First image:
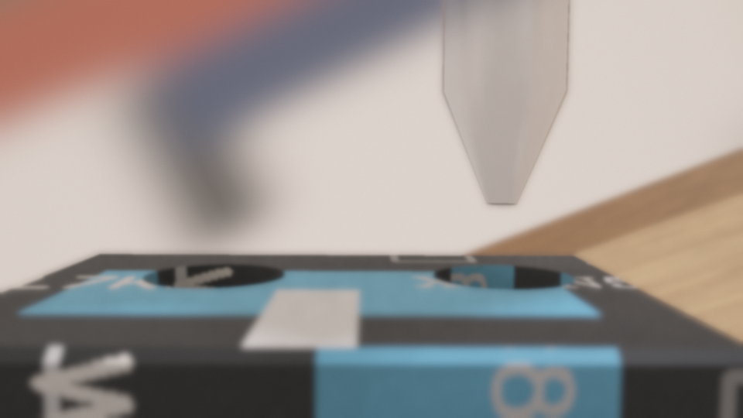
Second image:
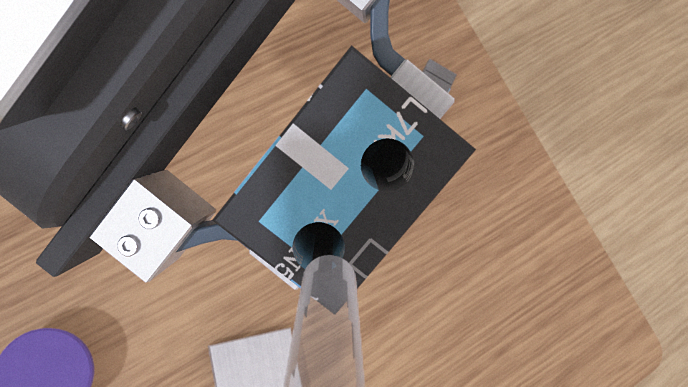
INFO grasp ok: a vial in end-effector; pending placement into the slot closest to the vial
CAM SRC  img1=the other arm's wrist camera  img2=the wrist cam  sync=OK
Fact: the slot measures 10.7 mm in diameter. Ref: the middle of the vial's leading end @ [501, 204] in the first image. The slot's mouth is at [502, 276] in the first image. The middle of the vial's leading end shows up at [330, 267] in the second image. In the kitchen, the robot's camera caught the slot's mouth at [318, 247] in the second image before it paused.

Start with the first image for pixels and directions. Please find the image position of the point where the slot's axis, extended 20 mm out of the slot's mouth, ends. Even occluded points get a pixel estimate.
[508, 10]
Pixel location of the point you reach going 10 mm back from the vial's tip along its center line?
[504, 79]
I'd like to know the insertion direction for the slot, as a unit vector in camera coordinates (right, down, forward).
[0.00, 1.00, 0.08]
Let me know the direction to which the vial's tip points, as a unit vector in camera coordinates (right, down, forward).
[0.00, 1.00, 0.08]
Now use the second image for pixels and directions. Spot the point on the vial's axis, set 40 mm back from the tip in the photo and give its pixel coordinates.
[326, 351]
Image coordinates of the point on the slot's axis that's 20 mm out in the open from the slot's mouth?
[315, 277]
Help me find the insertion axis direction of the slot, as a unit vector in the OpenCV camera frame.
[-0.01, -0.18, 0.98]
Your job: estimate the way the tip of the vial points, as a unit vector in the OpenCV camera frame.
[-0.01, -0.18, 0.98]
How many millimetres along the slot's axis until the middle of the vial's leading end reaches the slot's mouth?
5.3 mm
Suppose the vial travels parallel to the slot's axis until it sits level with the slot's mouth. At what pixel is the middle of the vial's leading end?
[330, 259]
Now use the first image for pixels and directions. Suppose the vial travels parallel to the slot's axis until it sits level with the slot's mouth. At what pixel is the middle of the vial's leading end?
[500, 268]
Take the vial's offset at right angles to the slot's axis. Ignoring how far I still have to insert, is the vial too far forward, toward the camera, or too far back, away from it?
It's too far back.
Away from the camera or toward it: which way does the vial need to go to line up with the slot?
toward
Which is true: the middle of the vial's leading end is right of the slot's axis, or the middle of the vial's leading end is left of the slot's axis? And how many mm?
left, 0.2 mm
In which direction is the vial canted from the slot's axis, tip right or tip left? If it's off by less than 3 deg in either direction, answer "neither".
neither
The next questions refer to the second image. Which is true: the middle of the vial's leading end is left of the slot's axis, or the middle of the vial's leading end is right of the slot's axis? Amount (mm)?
right, 2.6 mm
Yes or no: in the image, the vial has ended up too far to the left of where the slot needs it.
No
